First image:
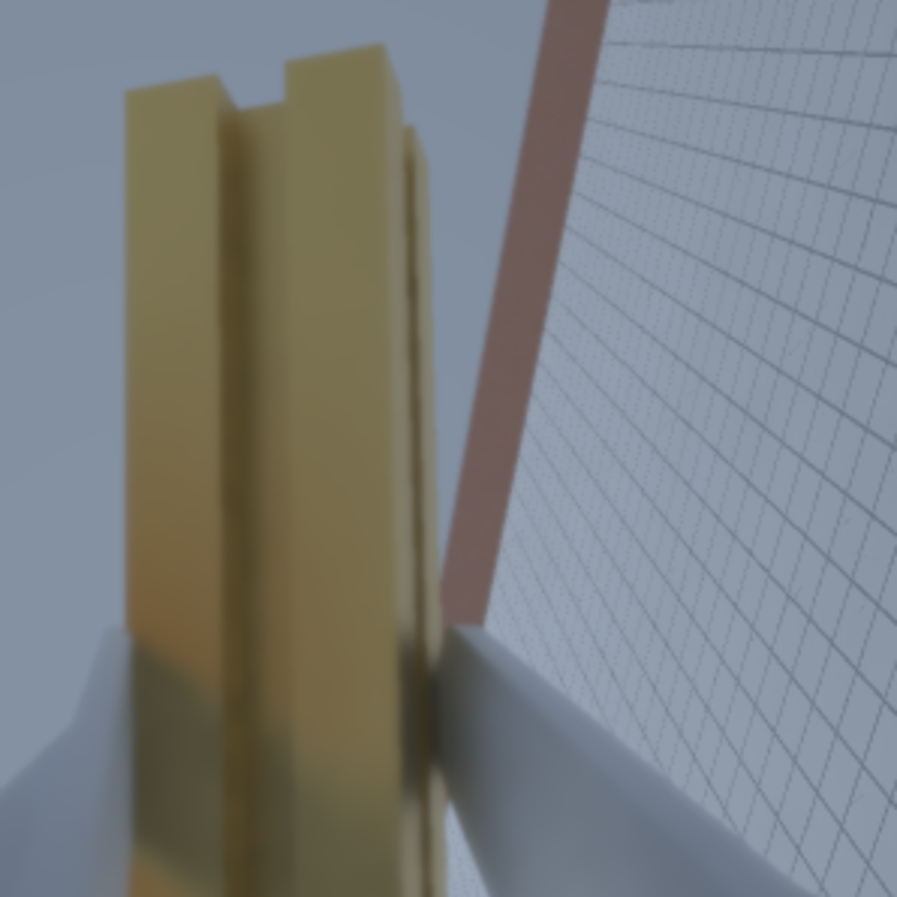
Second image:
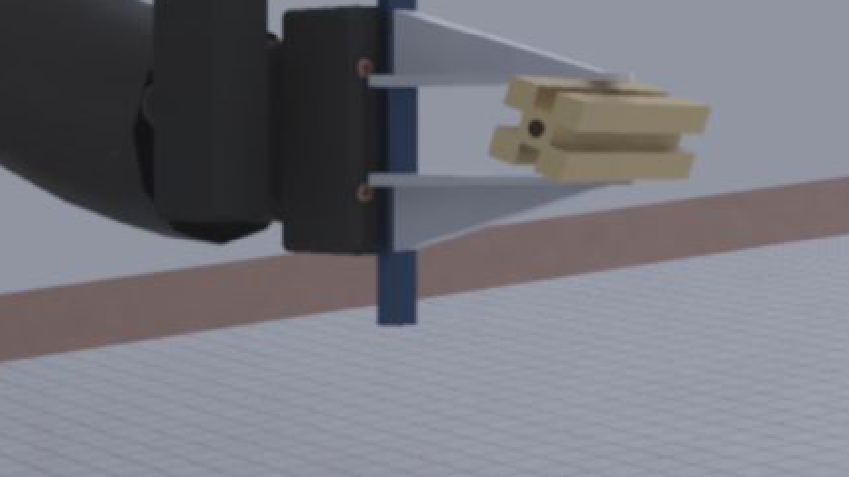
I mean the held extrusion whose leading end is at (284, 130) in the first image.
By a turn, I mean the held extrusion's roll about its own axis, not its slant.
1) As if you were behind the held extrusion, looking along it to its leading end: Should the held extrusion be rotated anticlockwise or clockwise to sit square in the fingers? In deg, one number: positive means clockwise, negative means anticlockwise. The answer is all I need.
19
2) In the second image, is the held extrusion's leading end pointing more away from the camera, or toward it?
Toward
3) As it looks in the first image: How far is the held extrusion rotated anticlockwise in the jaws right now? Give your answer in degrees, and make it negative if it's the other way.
19
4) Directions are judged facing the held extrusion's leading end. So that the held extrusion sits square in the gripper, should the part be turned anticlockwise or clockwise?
Anticlockwise
